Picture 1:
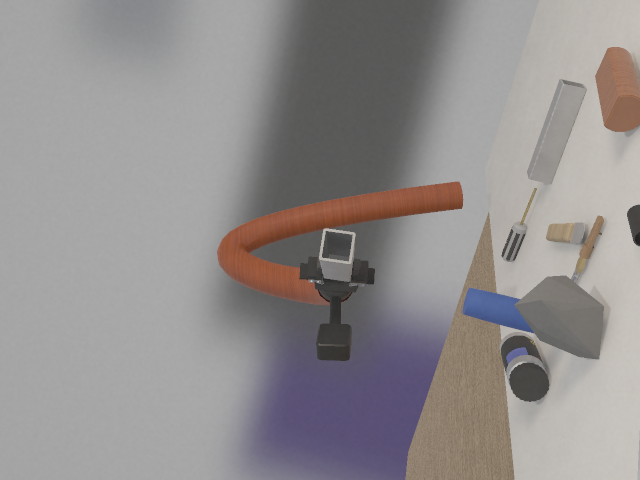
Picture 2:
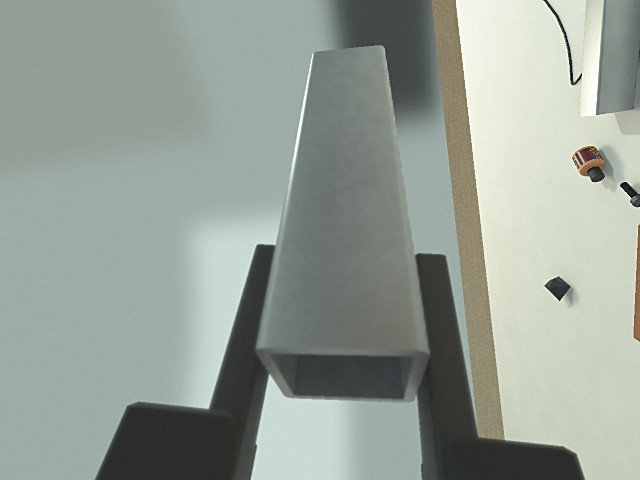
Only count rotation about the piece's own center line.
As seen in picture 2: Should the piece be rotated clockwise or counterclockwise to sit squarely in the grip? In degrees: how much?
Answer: Clockwise, 4.5 degrees
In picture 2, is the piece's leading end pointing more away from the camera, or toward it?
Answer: Away
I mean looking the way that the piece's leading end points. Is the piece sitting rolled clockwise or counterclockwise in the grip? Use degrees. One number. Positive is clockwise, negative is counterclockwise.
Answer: -4.5
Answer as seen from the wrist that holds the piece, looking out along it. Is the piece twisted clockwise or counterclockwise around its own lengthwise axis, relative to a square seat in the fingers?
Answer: Counterclockwise
